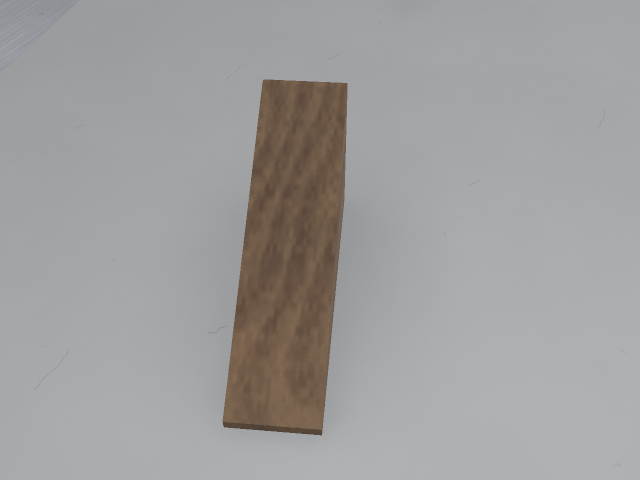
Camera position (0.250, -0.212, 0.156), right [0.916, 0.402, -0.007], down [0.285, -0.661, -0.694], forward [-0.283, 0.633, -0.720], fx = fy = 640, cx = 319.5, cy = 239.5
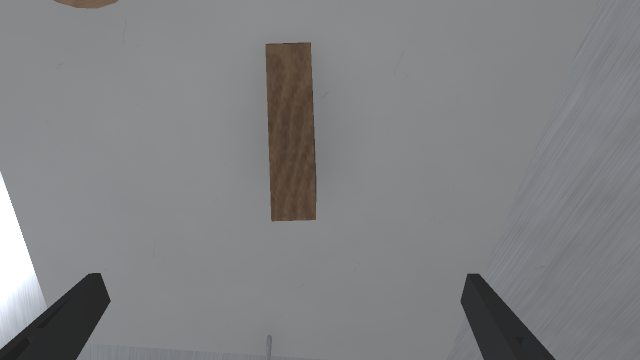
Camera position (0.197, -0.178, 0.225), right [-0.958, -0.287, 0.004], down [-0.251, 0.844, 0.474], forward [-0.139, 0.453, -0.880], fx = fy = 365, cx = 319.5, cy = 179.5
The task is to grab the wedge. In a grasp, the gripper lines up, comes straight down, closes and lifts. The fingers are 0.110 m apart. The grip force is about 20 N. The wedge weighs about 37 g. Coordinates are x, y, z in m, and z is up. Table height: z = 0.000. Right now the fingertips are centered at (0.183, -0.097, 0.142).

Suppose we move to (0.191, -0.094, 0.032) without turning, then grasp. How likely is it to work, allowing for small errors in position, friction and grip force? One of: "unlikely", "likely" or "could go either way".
could go either way
